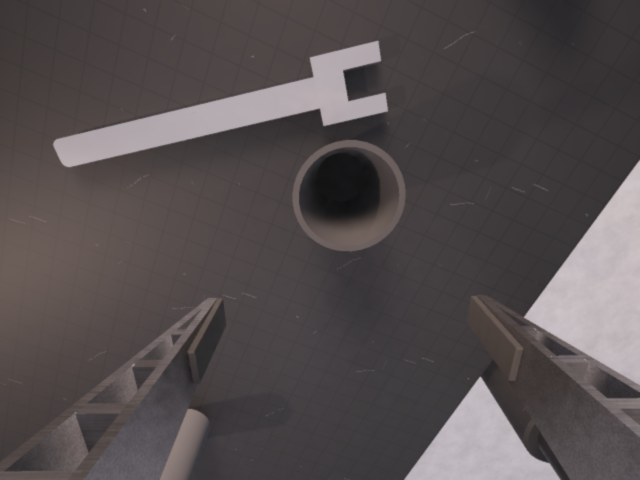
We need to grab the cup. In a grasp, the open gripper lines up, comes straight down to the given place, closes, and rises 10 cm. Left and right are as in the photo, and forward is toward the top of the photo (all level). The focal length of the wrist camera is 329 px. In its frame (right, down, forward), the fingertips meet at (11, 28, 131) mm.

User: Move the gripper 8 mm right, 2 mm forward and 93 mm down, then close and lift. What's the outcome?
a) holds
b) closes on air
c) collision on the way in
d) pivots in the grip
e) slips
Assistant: e
